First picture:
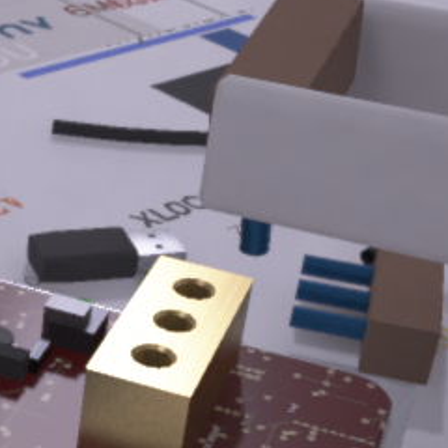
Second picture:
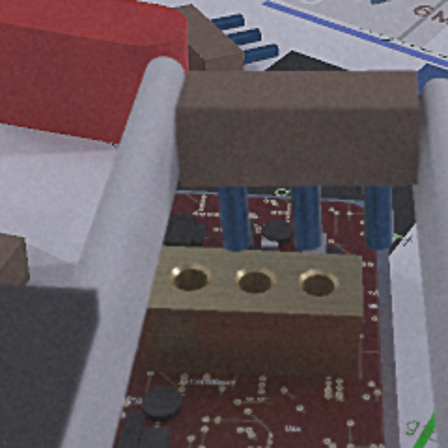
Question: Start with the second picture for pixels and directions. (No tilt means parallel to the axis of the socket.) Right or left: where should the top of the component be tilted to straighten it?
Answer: right
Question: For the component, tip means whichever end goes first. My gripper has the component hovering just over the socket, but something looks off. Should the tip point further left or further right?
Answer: Further left.
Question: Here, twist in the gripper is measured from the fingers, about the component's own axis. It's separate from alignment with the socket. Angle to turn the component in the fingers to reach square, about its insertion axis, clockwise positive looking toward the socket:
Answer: -2°
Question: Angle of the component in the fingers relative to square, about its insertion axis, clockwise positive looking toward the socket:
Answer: +2°
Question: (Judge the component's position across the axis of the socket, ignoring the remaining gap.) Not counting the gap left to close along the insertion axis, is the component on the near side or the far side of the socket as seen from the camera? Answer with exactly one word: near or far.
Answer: near
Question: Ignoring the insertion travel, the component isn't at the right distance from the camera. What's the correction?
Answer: Move it farther from the camera.
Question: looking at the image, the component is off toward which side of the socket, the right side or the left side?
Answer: the right side
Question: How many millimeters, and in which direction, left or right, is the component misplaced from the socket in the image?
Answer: 9.0 mm, right
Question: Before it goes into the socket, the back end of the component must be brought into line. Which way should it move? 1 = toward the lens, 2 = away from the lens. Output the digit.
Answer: 1
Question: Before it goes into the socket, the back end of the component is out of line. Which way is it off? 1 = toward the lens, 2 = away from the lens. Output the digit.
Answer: 2
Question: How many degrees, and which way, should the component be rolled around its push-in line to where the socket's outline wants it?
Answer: 2° counterclockwise.
